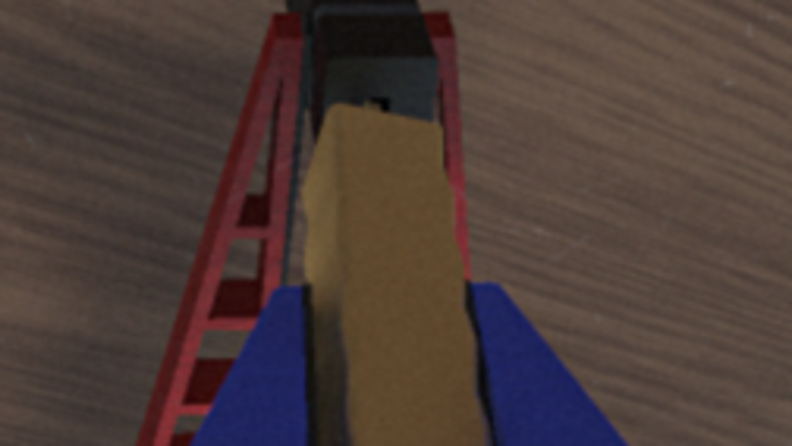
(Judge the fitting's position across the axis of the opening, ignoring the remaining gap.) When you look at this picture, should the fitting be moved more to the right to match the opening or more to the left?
right
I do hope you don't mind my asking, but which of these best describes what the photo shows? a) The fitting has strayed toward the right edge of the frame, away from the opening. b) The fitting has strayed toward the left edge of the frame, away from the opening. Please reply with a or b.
b
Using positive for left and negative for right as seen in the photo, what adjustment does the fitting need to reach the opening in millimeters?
-1.1 mm
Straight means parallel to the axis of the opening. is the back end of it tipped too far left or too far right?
left
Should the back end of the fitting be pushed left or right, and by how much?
Right, 6°
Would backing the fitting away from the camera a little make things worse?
No
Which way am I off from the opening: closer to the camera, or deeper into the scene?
Closer to the camera.
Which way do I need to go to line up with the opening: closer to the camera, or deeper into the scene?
Deeper into the scene.
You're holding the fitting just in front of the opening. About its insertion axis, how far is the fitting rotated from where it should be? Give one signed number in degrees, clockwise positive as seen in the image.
+11°
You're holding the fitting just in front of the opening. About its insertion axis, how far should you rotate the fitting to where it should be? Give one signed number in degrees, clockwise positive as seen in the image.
-11°
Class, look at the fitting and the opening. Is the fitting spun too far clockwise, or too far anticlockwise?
clockwise
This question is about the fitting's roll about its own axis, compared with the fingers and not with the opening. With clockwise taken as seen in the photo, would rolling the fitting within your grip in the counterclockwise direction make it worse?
No
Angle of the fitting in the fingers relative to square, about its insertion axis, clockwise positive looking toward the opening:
+16°
